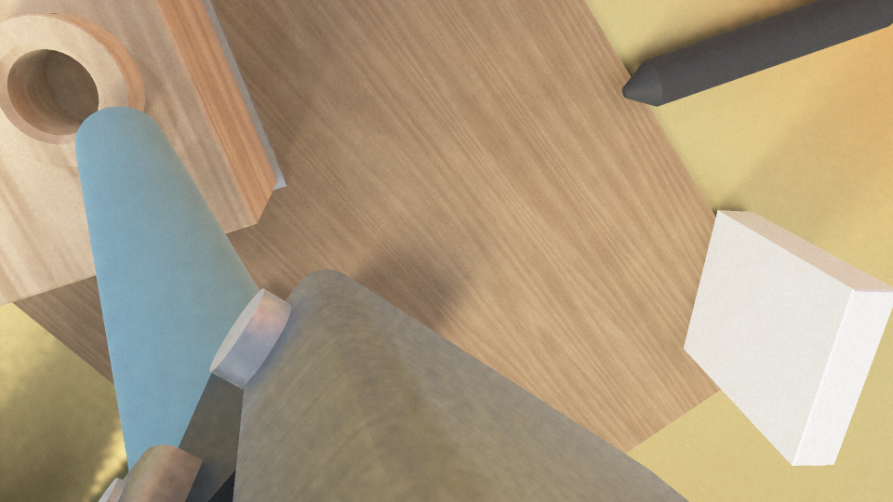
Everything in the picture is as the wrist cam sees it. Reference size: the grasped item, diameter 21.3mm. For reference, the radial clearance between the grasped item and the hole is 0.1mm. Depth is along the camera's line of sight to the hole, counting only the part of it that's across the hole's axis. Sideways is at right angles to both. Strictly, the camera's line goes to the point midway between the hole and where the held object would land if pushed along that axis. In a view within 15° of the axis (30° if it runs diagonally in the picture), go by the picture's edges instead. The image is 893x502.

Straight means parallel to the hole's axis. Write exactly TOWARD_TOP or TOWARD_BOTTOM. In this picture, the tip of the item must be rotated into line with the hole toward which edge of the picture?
TOWARD_BOTTOM
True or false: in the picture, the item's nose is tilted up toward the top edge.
True
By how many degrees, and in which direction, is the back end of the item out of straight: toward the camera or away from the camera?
20°, toward the camera
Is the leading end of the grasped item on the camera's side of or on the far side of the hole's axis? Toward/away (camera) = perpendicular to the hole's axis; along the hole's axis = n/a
Camera's side
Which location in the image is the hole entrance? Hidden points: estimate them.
(50, 94)
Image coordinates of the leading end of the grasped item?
(122, 147)
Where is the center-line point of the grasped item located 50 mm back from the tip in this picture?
(149, 218)
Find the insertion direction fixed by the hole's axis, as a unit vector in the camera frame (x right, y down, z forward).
[-0.12, -0.36, 0.92]
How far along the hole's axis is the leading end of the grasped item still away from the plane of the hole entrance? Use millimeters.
5.3 mm
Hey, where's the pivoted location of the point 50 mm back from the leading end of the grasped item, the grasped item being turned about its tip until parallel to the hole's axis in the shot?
(26, 205)
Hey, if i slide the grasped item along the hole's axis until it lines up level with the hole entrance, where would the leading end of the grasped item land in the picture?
(130, 143)
